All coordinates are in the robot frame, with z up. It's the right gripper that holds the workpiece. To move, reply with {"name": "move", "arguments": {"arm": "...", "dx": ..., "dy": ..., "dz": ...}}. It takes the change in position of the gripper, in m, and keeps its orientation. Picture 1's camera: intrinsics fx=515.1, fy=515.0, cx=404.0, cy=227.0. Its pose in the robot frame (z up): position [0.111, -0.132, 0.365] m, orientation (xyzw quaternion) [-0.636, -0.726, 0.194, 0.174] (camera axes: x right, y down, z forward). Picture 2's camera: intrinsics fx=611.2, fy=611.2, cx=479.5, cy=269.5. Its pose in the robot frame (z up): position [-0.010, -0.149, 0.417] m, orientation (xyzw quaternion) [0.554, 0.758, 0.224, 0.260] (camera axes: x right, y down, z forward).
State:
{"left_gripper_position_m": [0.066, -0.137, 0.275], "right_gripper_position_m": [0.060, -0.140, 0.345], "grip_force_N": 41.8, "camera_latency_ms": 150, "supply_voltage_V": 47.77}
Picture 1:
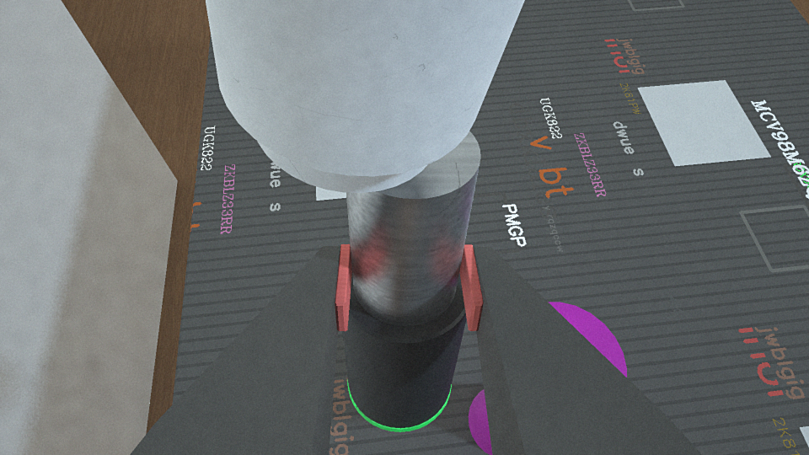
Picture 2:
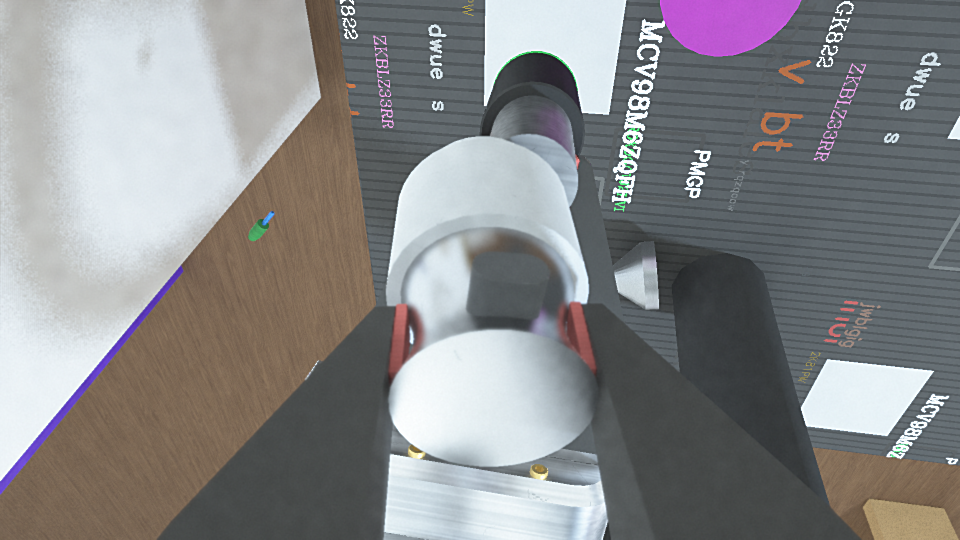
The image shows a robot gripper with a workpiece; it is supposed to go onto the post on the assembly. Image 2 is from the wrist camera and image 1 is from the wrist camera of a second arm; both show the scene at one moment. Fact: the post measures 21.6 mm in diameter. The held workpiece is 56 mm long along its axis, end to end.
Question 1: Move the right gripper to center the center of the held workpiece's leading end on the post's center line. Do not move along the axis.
{"name": "move", "arguments": {"arm": "right", "dx": -0.003, "dy": 0.009, "dz": -0.001}}
